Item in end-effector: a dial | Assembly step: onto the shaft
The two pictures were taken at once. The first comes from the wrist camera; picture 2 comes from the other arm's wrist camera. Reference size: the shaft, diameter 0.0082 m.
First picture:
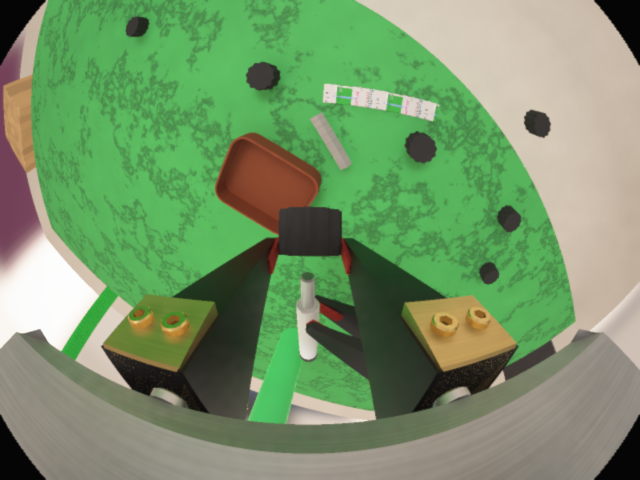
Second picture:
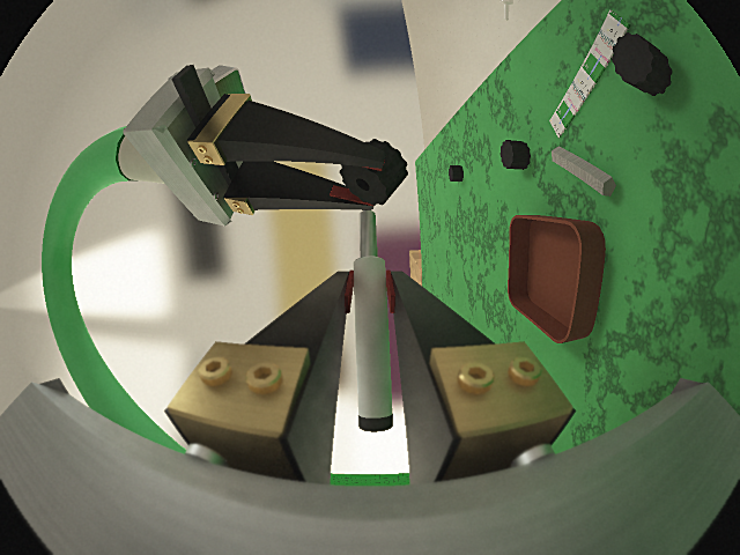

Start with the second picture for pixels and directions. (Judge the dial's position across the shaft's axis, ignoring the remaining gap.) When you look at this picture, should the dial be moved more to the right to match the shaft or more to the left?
right
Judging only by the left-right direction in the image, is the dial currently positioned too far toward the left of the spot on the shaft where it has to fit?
Yes
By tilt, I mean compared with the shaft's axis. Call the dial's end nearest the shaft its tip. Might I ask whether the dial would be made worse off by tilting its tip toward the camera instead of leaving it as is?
Yes
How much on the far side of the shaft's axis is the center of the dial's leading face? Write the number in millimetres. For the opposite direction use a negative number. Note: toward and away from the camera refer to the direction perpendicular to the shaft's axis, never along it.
-1.1
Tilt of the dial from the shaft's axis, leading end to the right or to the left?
left
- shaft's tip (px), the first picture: (307, 276)
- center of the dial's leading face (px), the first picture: (309, 254)
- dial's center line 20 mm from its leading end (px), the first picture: (310, 213)
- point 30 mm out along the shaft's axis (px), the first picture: (307, 230)
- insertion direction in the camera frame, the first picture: [-0.04, 0.81, 0.59]
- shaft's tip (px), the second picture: (367, 213)
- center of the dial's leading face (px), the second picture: (362, 184)
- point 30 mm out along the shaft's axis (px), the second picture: (365, 167)
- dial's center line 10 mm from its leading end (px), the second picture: (373, 173)
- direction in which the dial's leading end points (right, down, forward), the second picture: [-0.56, 0.78, -0.28]
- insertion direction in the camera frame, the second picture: [0.04, 0.96, -0.27]
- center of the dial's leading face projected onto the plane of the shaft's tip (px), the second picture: (363, 212)
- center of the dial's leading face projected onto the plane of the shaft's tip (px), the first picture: (309, 278)
